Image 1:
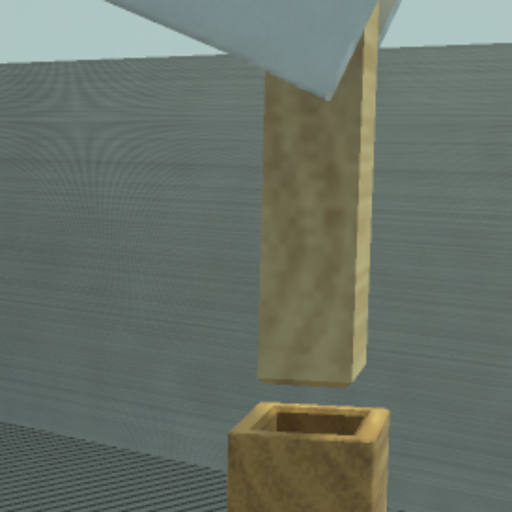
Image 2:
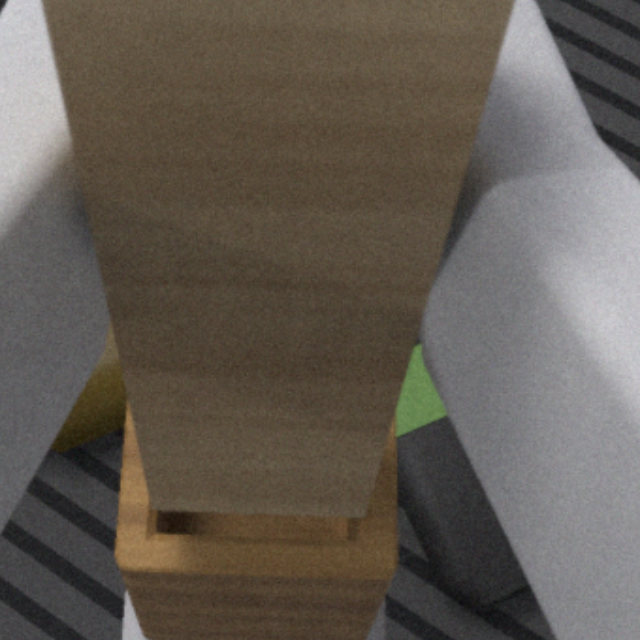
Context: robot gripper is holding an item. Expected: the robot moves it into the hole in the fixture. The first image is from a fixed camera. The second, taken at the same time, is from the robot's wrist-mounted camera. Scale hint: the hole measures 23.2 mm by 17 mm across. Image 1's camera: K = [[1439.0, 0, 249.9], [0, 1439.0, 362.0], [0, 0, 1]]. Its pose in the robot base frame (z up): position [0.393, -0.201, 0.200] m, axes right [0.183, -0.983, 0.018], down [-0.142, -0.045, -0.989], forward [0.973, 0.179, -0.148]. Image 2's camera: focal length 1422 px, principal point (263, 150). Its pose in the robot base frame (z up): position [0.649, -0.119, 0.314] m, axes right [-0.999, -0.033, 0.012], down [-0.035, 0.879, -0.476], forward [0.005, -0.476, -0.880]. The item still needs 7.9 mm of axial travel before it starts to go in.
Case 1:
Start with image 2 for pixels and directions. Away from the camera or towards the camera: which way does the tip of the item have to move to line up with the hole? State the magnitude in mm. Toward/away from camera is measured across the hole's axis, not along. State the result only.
0 mm

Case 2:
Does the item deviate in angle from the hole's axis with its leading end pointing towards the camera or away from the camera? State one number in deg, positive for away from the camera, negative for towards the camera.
-0.4

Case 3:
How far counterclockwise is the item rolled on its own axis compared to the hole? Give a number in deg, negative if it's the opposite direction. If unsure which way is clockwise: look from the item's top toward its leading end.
0.0

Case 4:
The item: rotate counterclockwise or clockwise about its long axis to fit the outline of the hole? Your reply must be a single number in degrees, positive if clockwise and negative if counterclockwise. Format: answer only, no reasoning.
0.0
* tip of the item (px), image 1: (313, 377)
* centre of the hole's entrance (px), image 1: (312, 419)
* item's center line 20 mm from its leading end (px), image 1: (316, 267)
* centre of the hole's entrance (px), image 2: (259, 462)
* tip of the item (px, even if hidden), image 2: (260, 442)
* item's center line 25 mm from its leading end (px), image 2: (263, 363)
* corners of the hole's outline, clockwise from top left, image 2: (164, 388), (359, 395), (359, 539), (155, 531)
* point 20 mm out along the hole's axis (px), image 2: (261, 407)
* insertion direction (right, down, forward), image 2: [-0.01, 0.48, 0.88]
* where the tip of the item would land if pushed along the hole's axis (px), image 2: (259, 462)
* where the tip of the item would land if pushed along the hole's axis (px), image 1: (312, 419)
